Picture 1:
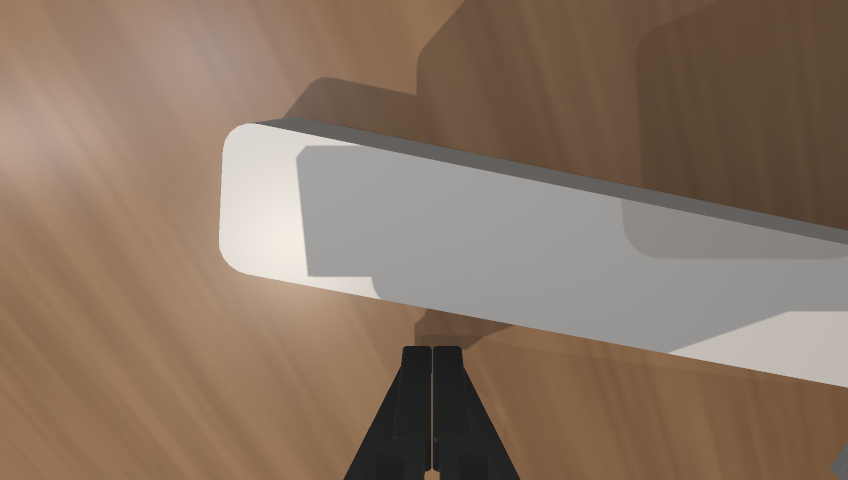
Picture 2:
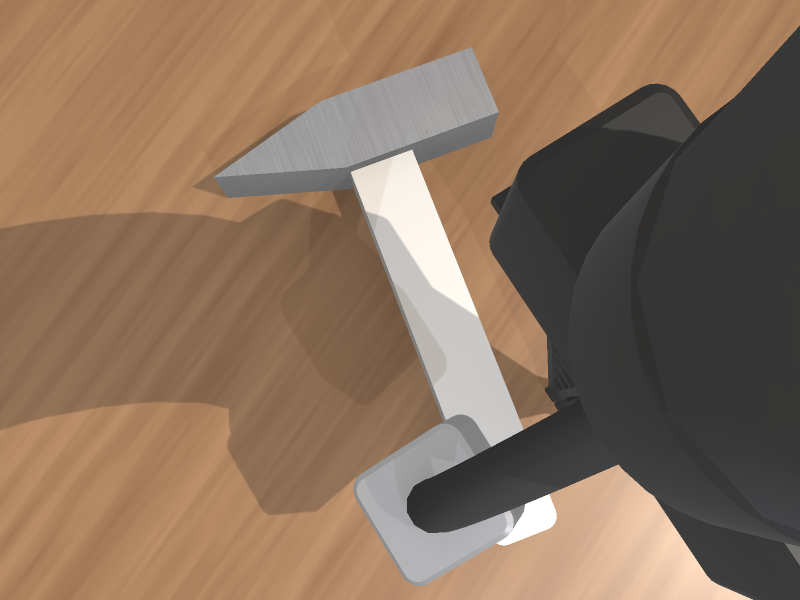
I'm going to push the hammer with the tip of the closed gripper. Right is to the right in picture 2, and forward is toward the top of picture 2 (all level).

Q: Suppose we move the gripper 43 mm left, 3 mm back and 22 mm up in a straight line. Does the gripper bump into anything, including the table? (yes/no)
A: yes
